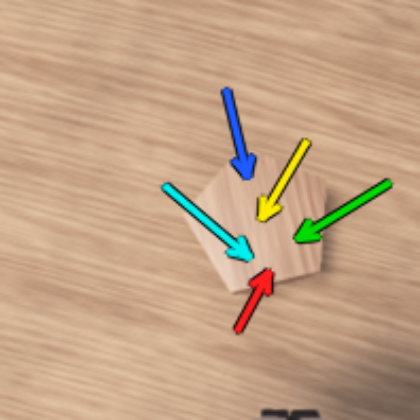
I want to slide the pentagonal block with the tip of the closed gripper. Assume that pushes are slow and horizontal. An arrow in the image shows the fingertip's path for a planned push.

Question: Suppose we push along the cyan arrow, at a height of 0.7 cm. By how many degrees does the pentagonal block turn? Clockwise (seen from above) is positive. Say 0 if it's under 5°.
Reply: -50
